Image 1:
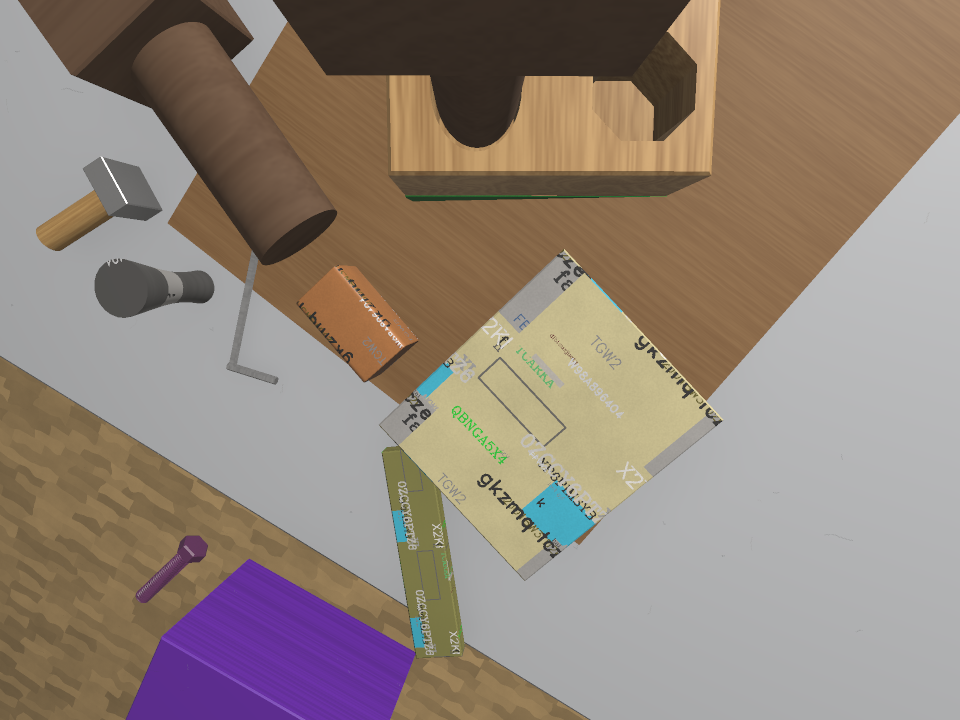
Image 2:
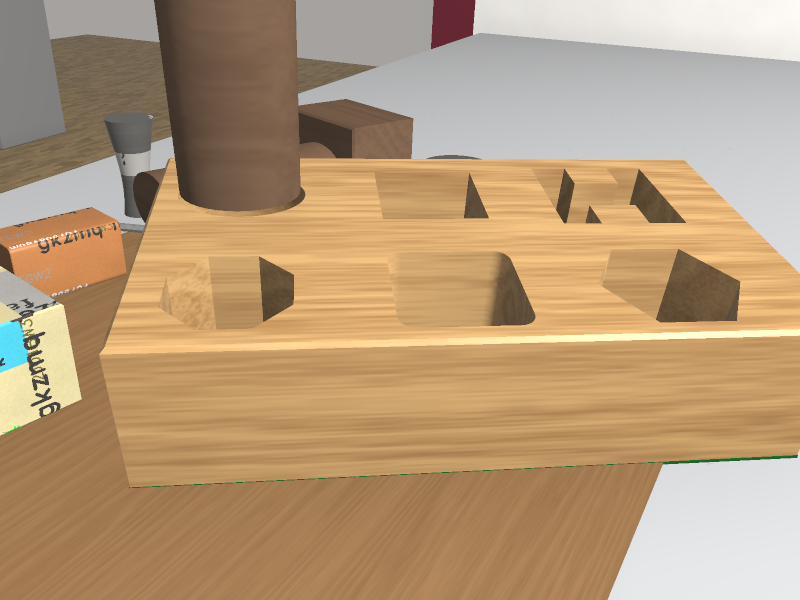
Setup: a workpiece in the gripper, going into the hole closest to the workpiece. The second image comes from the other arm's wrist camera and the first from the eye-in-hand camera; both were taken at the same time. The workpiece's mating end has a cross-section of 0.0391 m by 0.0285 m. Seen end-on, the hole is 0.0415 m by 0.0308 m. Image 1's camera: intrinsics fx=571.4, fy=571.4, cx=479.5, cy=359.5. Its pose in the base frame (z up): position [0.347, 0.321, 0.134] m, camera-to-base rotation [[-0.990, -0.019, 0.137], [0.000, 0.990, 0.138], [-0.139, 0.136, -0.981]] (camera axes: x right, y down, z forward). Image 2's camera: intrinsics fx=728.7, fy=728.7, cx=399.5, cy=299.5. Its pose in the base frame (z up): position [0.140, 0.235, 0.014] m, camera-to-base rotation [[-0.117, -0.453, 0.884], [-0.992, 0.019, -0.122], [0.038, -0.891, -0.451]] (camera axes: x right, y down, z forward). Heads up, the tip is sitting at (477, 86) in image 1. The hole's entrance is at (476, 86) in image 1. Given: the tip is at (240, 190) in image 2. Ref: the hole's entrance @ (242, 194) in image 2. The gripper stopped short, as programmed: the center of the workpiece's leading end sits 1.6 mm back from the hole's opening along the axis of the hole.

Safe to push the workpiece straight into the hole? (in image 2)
Yes. It's lined up and straight, so guide it straight in.
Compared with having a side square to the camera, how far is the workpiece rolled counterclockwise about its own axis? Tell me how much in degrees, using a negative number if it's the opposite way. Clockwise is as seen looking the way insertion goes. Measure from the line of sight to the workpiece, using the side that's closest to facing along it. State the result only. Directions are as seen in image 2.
-6
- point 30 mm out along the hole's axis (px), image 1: (475, 51)
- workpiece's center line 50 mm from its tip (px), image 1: (478, 18)
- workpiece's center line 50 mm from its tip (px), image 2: (228, 35)
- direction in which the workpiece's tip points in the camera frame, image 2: [-0.06, 0.81, 0.58]
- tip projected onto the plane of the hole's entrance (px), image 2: (241, 195)
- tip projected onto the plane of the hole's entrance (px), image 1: (477, 88)
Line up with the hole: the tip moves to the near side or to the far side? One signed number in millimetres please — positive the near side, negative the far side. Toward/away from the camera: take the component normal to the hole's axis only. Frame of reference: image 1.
0
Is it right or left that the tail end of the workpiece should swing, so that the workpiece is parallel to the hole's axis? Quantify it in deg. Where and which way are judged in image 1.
0 degrees
